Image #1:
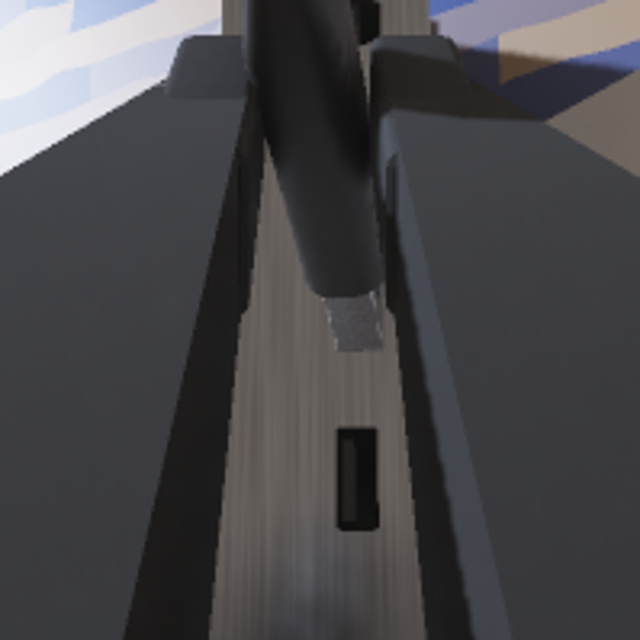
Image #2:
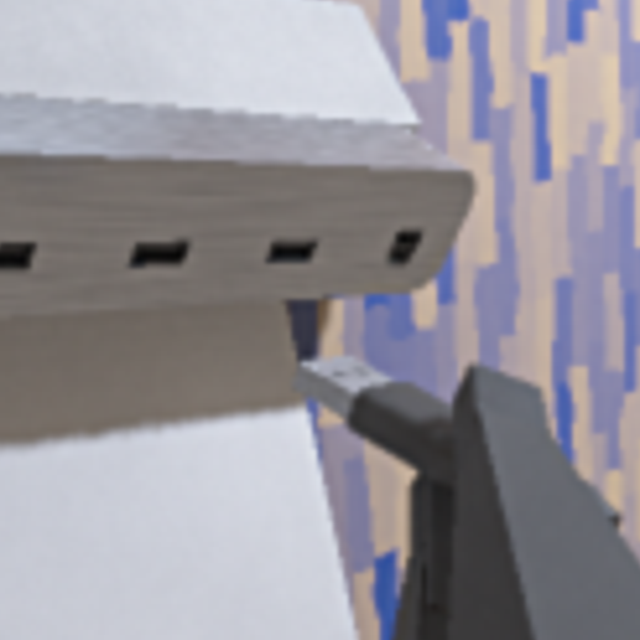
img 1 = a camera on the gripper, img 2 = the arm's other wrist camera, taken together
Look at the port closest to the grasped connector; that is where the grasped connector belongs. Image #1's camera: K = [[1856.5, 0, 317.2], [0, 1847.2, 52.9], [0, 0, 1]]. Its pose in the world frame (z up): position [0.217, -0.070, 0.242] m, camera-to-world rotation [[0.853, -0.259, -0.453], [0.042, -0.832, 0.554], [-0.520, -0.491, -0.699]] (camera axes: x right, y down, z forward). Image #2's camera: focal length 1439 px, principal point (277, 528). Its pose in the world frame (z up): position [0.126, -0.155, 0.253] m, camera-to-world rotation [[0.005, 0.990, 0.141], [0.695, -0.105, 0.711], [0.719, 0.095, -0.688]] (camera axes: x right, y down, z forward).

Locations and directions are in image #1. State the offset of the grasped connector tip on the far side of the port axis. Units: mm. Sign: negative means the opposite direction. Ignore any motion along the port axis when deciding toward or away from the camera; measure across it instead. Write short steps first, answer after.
Image #1: tip at (360, 297), port at (357, 477)
Image #2: tip at (320, 371), port at (159, 254)
Let g be the gap along the axis, d the offset away from image #1's camera, and s the offset to the right in image #1
s ≈ -0.5 mm
In image #1 it looks 17.1 mm out along the axis: 0.38 g + 0.93 d = 17.1
In image #2 it looks 30.0 mm out along the axis: 0.76 g + 0.58 d + 0.29 s = 30.0
Solving: g = 37.2 mm, d = 3.2 mm
=> 3.2
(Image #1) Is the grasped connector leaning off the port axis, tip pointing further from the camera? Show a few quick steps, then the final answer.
Tip at (360, 297)
30 mm back along its center line: (319, 121)
If it were straight, that would be at (367, 130)
The difference has a component of 8.6 px further from the camera
At about 10.01 px/mm, that's 8.6 / 10.01 = 0.9 mm
Its rear end leans asin(0.9 / 30) = 2° that way, so its tip points nearer to the camera
=> No
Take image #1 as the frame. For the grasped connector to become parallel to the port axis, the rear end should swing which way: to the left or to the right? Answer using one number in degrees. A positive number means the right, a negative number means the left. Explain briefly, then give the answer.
Tip at (360, 297)
30 mm back along its center line: (319, 121)
If it were straight, that would be at (367, 130)
The difference has a component of 47.6 px to the left
At about 11.97 px/mm, that's 47.6 / 11.97 = 4.0 mm
Its rear end leans asin(4.0 / 30) = 8° that way, so its tip points to the right
=> 8
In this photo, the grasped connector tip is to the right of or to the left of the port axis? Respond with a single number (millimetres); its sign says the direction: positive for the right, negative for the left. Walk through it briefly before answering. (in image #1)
Tip at (360, 297), port at (357, 477)
Gap along the axis ≈ 37.0 mm
Pushed straight in, it lands at (354, 449)
Its miss has a component of 4.1 px to the left
Scale that way ≈ 8.9 px/mm
Offset = 4.1 / 8.9 = 0.5 mm
=> -0.5
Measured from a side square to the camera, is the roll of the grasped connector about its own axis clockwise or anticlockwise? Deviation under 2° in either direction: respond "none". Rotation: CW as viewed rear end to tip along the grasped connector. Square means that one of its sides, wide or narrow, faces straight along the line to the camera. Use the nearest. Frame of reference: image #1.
Clockwise
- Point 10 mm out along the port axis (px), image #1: (358, 441)
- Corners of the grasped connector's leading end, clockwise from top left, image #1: (336, 245), (382, 242), (384, 351), (337, 354)
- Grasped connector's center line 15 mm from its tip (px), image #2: (392, 413)
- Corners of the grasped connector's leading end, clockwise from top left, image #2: (298, 361), (348, 354), (340, 380), (290, 388)
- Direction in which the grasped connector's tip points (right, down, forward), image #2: [-0.70, -0.48, 0.53]
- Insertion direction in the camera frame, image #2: [-0.63, -0.59, 0.50]
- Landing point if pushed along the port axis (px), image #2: (175, 252)
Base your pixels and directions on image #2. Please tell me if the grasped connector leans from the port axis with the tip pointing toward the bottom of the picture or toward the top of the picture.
Down
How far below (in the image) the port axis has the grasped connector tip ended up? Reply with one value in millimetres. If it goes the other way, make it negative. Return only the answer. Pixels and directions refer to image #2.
-1.9
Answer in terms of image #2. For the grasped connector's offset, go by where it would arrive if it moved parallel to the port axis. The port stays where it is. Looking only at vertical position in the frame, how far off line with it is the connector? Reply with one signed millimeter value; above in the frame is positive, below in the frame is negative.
+1.9 mm
